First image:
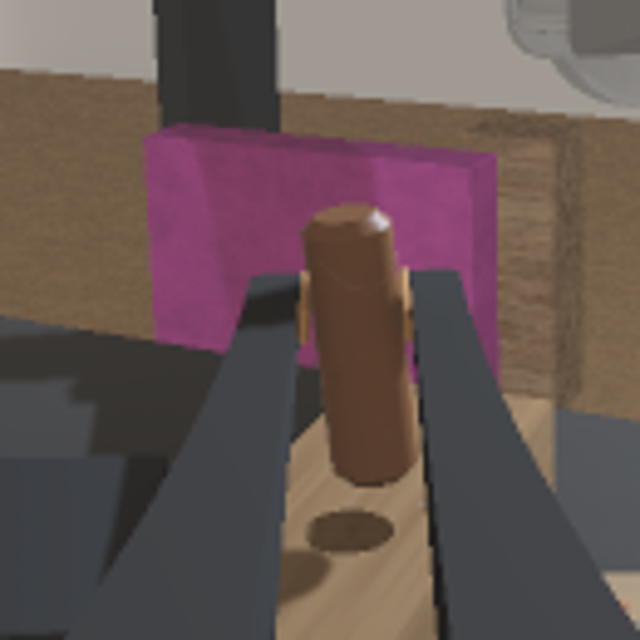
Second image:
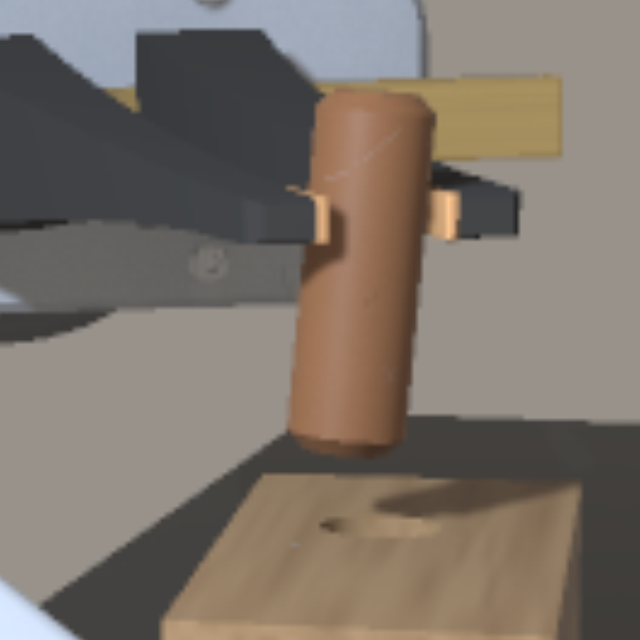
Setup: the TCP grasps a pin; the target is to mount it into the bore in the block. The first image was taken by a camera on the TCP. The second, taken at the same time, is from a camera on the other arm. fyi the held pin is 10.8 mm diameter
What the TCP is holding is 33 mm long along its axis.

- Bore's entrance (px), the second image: (382,526)
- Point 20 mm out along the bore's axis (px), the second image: (382,313)
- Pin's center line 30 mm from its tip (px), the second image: (374,128)
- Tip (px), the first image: (376,473)
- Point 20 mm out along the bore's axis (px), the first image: (343,378)
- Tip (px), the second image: (344,451)
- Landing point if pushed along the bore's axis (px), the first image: (378,528)
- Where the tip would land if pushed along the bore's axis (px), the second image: (344,528)

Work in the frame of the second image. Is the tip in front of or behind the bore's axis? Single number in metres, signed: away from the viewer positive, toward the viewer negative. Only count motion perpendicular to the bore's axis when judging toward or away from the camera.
-0.0015
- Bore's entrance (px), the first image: (348,531)
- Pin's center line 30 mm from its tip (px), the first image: (348,240)

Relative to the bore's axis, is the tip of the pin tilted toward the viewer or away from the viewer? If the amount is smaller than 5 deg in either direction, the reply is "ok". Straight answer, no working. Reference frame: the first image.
ok
